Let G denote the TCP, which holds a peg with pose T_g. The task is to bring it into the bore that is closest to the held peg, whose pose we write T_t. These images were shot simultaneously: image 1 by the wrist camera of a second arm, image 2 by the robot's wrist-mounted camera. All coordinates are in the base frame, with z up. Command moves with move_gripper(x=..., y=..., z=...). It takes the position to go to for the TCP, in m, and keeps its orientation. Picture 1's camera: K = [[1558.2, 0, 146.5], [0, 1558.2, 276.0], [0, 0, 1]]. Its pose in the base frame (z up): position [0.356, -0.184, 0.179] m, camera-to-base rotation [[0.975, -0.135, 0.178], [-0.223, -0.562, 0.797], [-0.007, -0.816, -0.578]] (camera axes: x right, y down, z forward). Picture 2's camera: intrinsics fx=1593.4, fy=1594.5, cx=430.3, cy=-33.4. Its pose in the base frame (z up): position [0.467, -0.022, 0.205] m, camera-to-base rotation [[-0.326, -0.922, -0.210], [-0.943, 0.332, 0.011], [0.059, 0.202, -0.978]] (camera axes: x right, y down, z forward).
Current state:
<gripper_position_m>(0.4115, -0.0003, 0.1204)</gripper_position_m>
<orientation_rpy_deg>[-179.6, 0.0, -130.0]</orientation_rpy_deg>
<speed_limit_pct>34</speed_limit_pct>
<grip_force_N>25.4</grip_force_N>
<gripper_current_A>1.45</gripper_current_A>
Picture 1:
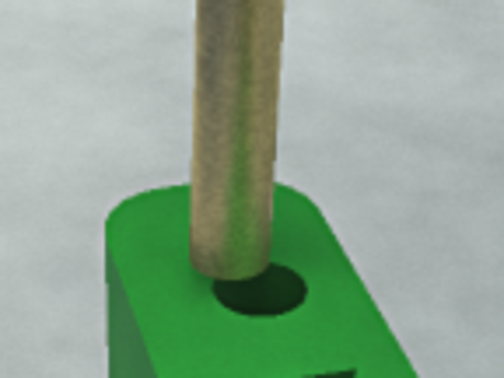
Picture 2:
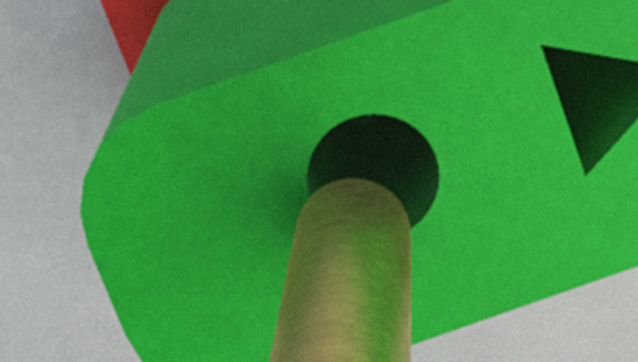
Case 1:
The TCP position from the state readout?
(0.4115, -0.0003, 0.1204)

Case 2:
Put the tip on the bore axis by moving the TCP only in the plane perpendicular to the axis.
move_gripper(x=0.4152, y=-0.0039, z=0.1204)

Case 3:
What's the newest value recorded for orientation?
[-179.6, 0.0, -130.0]

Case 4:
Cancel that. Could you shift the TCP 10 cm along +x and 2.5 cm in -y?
move_gripper(x=0.5115, y=-0.0253, z=0.1204)
